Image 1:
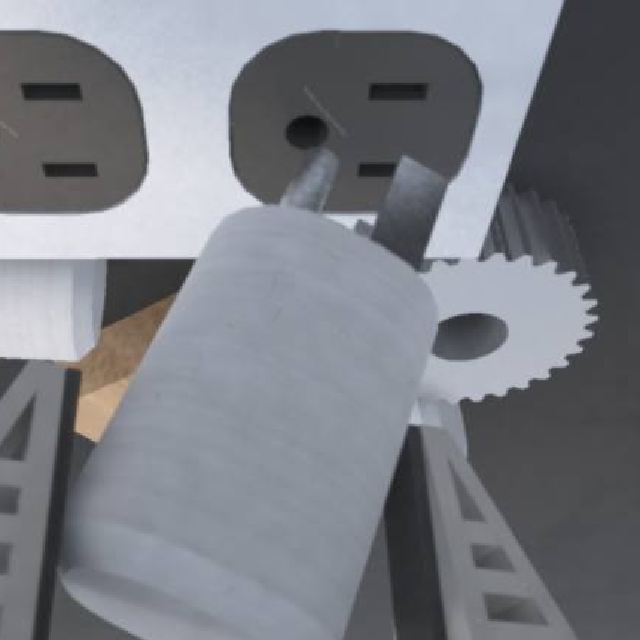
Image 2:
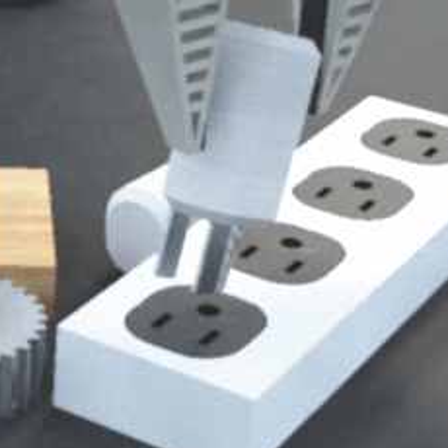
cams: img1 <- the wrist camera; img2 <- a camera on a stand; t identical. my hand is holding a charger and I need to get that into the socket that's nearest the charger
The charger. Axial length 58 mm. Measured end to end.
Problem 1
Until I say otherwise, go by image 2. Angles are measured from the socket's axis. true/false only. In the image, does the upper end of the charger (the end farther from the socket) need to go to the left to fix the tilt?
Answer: true
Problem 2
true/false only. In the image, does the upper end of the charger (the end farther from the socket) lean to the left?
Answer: false
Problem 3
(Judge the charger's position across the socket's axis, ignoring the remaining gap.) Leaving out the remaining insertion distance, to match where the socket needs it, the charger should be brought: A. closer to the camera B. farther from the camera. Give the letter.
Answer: B
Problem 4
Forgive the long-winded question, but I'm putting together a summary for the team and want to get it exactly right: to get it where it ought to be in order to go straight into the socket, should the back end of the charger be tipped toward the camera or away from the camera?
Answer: Toward
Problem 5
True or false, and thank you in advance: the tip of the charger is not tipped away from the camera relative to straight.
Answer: True
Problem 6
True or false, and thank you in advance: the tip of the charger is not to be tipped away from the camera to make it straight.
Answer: False
